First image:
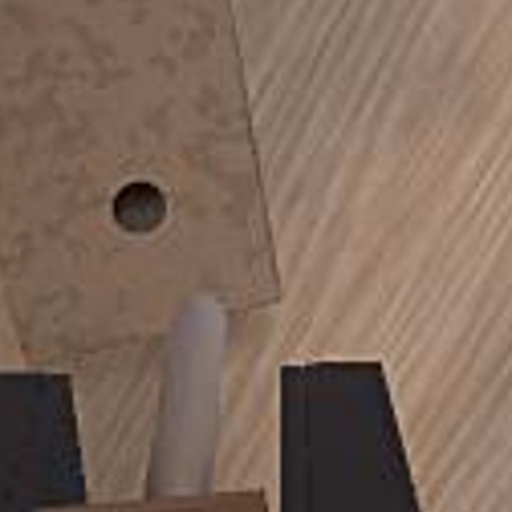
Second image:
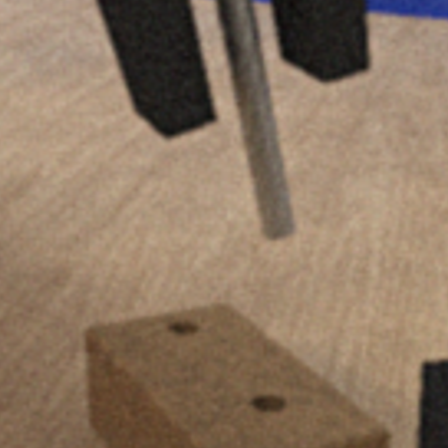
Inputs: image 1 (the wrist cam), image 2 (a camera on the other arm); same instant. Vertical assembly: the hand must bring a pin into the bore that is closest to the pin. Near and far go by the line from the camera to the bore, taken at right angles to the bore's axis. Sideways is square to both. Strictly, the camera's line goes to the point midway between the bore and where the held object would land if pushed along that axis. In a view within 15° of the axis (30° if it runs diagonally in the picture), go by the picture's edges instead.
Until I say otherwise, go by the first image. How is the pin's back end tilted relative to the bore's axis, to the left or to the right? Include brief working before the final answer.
Tip at (198, 318)
30 mm back along its center line: (180, 476)
If it were straight, that would be at (275, 457)
The difference has a component of 92.5 px to the left
At about 11.53 px/mm, that's 92.5 / 11.53 = 8.0 mm
Its back end leans asin(8.0 / 30) = 15° that way, so its tip points to the right
=> left
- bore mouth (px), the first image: (139, 207)
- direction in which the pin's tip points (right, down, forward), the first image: [-0.02, -0.54, 0.84]
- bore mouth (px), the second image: (268, 403)
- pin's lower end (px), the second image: (279, 232)
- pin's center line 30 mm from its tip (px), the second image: (246, 64)
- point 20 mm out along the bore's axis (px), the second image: (275, 309)
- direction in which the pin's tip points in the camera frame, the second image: [0.17, 0.77, 0.62]
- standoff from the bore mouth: 34.9 mm
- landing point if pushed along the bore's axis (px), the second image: (267, 403)
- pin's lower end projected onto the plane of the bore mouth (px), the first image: (137, 207)

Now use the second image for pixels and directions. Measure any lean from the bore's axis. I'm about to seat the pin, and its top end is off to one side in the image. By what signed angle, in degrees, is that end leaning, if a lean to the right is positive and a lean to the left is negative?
-14°
